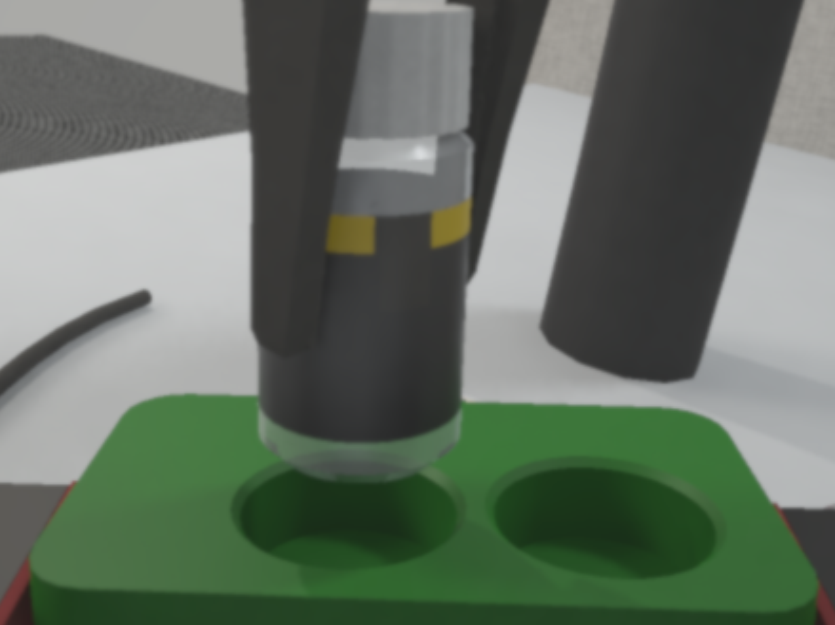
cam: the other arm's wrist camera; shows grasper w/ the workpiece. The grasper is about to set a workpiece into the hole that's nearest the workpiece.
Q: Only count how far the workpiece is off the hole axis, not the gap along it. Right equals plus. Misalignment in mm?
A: 1 mm
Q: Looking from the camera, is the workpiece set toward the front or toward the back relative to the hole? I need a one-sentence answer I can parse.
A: It is set toward the front.
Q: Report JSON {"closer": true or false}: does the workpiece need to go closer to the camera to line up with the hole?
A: {"closer": false}
